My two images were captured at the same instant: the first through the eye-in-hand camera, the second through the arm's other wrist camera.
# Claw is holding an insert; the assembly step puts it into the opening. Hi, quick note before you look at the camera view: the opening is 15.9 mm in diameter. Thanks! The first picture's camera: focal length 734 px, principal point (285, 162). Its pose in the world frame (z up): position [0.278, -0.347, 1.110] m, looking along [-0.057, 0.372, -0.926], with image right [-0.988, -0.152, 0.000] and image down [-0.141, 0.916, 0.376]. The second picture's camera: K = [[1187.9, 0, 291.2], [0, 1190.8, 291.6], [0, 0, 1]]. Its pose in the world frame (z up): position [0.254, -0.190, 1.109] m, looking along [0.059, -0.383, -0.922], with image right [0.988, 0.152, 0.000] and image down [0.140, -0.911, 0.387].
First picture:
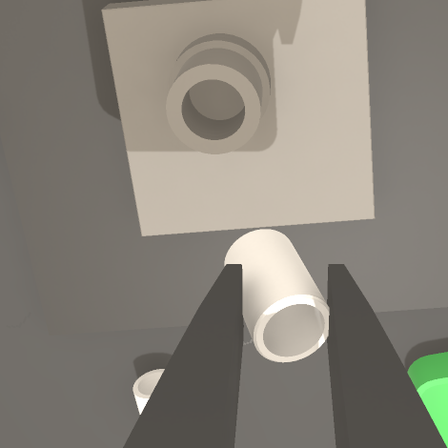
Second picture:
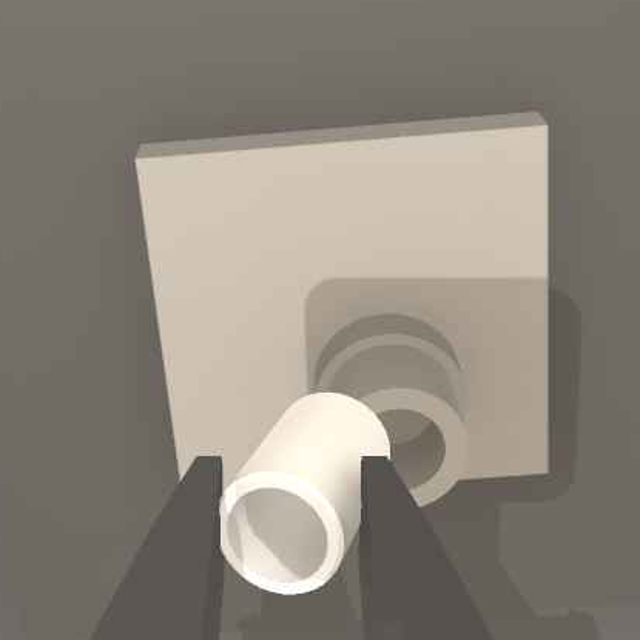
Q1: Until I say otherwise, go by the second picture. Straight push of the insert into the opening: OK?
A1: No. Swing the insert's back end 16° to the right and 7° further from the camera, pivoting on its tip. Shift the insert 9.5 mm to the right and 23.4 mm further from the camera. Then guide it straight in.
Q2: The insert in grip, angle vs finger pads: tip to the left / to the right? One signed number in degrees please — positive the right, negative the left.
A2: 17
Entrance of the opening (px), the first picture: (213, 110)
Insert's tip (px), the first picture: (259, 260)
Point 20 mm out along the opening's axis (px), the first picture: (205, 137)
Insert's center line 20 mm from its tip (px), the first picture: (287, 316)
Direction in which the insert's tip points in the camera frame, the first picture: [-0.30, -0.43, 0.85]
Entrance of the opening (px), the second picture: (398, 450)
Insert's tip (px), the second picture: (333, 446)
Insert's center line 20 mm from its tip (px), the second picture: (287, 518)
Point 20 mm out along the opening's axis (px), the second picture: (409, 517)
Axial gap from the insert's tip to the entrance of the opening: 36.5 mm
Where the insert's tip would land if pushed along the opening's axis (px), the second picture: (325, 331)
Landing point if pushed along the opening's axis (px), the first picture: (264, 190)
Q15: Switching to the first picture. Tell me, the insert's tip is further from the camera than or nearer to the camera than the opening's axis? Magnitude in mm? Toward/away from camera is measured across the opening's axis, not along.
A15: Further, 19.5 mm
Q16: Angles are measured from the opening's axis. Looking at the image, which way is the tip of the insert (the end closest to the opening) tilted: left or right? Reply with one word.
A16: left
